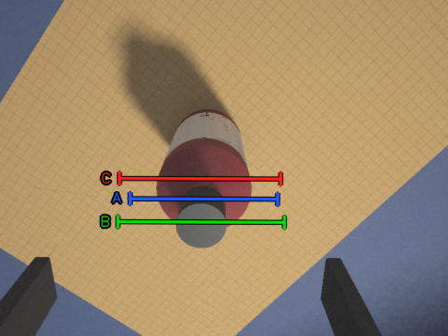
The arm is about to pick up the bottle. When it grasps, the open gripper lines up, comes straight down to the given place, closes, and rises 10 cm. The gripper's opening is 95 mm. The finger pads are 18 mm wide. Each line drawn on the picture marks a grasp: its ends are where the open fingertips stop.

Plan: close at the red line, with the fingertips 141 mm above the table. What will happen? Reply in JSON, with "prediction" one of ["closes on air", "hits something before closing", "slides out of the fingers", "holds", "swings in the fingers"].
{"prediction": "slides out of the fingers"}
